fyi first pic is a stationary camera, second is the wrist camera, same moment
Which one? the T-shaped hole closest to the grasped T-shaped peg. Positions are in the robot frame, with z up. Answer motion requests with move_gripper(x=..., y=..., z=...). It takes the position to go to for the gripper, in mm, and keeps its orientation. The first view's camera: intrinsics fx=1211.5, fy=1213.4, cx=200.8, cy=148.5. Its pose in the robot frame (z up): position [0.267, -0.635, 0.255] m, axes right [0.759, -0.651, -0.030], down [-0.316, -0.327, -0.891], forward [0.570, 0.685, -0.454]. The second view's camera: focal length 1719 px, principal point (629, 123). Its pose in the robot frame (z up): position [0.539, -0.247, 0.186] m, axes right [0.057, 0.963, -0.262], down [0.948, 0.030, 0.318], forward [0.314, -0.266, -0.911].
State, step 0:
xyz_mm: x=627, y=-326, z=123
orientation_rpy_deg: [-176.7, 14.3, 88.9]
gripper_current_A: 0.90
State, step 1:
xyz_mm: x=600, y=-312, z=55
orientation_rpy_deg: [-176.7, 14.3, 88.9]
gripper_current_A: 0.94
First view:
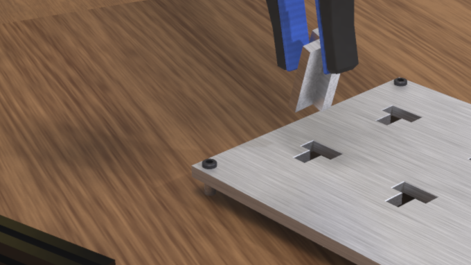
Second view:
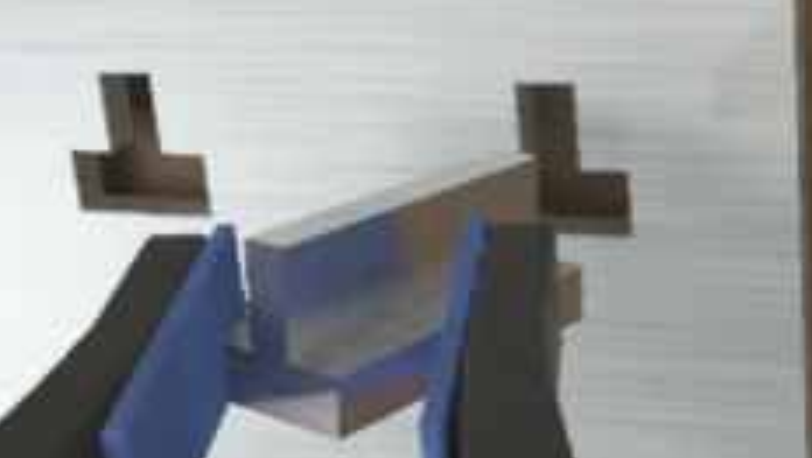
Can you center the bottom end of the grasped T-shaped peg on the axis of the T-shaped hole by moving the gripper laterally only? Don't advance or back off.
move_gripper(x=601, y=-316, z=55)
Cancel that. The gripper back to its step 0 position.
move_gripper(x=627, y=-326, z=123)
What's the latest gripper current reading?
0.94 A
